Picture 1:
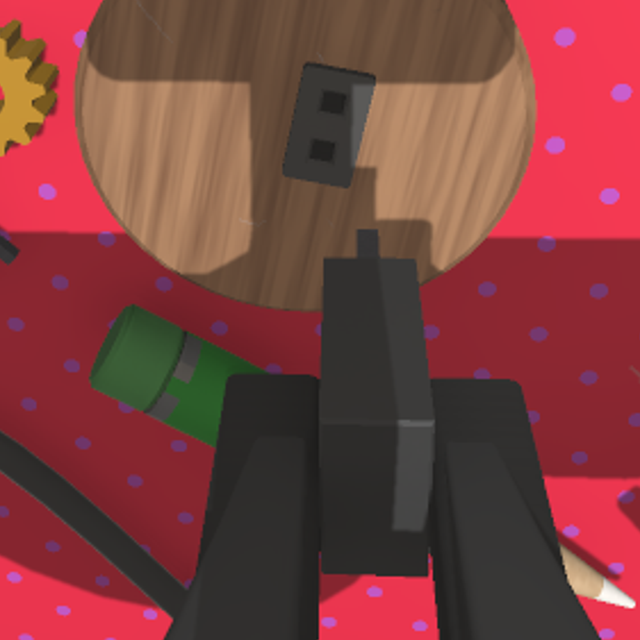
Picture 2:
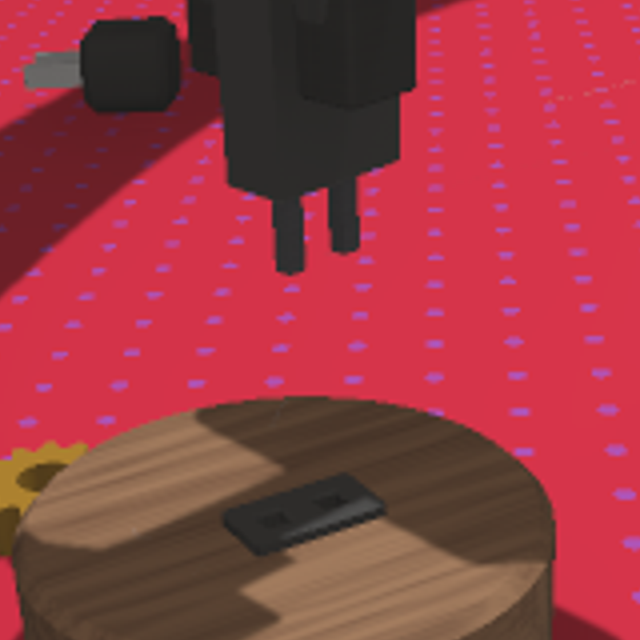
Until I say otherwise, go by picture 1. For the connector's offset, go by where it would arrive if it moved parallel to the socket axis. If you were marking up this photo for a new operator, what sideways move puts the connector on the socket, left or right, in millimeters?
Left, 5 mm

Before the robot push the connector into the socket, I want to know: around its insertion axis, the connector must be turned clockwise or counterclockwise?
Clockwise

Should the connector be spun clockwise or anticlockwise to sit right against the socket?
clockwise
